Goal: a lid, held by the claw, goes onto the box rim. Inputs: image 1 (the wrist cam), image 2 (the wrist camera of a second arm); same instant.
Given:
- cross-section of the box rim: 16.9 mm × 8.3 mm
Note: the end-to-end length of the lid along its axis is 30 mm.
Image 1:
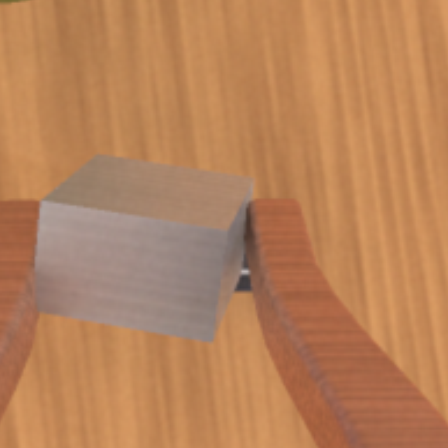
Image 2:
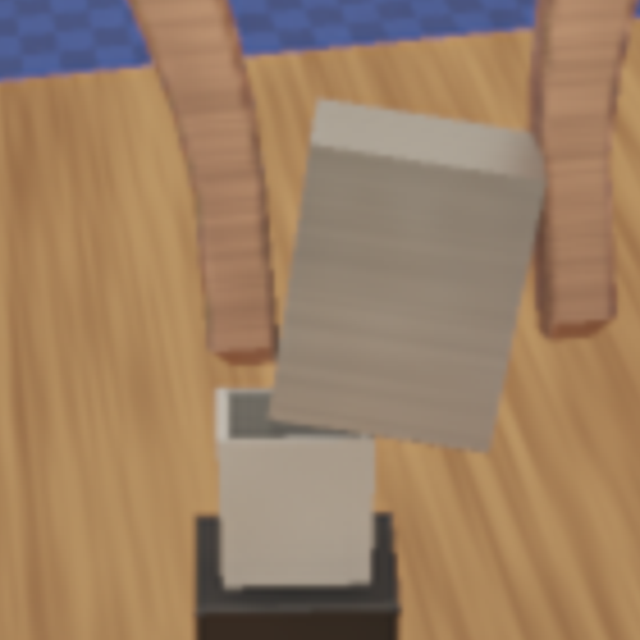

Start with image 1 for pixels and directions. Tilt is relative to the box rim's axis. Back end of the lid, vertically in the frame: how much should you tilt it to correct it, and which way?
16°, up
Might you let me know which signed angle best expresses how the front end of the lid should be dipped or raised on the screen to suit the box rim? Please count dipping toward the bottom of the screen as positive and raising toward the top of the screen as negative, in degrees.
+16°
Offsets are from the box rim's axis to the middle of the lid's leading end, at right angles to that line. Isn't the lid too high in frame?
Yes
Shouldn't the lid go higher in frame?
No
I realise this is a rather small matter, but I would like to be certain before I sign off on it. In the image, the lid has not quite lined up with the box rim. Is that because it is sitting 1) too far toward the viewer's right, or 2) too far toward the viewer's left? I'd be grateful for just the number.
2
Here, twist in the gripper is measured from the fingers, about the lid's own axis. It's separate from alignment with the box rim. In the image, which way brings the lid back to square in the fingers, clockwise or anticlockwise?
anticlockwise
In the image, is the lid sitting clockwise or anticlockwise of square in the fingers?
clockwise
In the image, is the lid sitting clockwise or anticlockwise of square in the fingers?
clockwise
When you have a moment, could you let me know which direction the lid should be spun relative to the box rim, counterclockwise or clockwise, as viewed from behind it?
Counterclockwise
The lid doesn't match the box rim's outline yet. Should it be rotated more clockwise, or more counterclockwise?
It should be rotated more counterclockwise.
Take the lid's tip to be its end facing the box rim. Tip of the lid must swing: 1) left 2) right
1
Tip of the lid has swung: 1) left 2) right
2
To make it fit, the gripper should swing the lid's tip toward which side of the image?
Left
